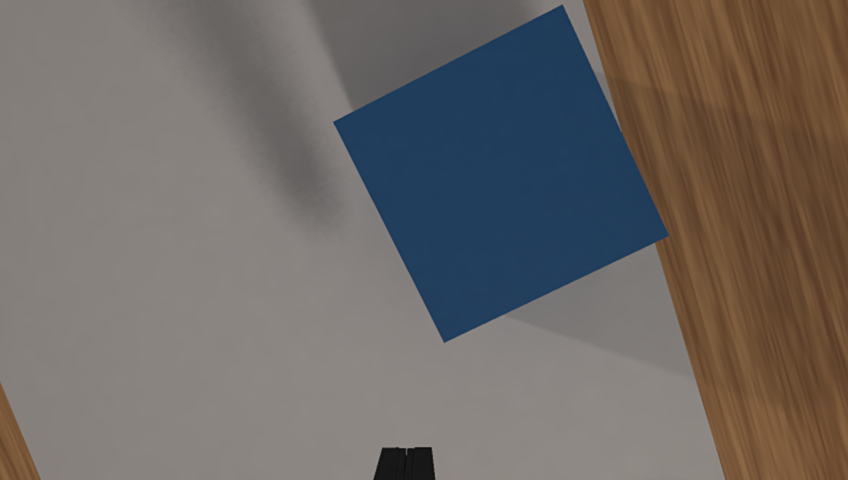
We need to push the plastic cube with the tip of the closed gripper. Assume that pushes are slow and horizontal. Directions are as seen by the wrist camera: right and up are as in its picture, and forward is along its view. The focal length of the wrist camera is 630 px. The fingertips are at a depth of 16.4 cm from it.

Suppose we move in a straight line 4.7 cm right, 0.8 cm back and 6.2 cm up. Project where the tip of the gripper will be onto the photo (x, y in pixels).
[595, 227]

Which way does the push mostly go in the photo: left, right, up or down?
up

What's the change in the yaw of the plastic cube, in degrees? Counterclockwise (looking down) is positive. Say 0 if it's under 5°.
17

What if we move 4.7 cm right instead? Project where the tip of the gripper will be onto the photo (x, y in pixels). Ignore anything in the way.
[589, 467]

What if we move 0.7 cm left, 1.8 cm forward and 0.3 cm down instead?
[384, 454]

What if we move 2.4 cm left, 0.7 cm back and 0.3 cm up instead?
[310, 466]
